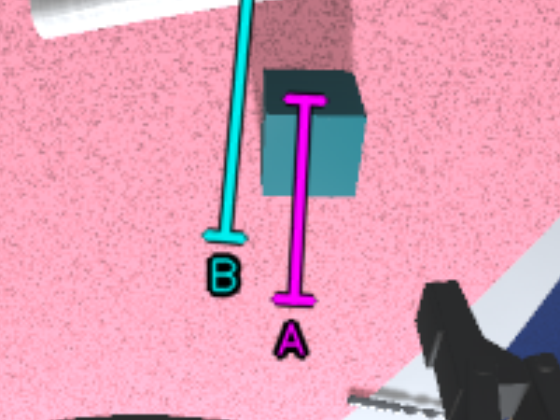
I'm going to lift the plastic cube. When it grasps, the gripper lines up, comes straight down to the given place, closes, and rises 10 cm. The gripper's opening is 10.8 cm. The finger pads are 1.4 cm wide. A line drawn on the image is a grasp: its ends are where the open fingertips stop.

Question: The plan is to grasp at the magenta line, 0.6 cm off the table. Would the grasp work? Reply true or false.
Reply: false
